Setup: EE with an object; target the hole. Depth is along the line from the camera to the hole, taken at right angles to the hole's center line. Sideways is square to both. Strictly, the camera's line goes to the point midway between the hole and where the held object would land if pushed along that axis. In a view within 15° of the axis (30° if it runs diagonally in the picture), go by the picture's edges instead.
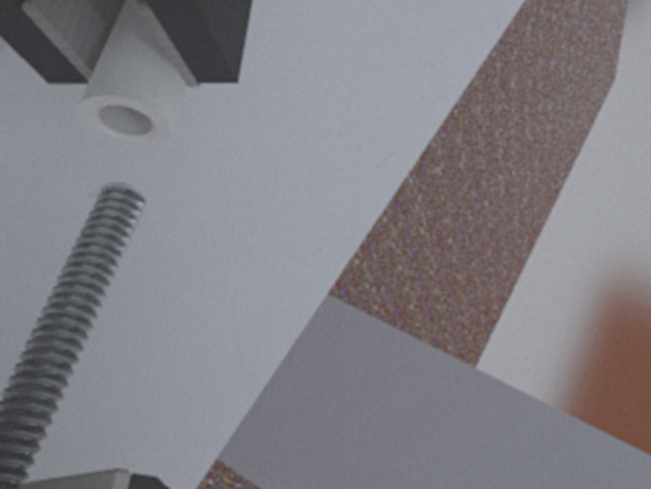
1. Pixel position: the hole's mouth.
(124, 124)

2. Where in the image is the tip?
(125, 193)

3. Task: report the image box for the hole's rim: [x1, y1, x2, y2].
[96, 108, 151, 139]

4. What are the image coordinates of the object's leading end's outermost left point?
(103, 186)

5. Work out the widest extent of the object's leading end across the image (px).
47 px

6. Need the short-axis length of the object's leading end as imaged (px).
20 px

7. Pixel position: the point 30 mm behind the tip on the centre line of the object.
(12, 438)

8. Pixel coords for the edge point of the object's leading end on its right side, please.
(147, 200)

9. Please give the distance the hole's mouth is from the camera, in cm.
9.5 cm

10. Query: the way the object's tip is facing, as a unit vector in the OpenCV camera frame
[0.07, -0.78, 0.63]

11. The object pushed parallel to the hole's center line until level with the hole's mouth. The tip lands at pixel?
(144, 139)

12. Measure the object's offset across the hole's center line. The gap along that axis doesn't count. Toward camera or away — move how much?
2.2 mm toward the camera.

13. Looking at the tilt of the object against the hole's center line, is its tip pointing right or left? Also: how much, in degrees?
right, 4 deg

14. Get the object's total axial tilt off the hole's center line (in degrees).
5 deg
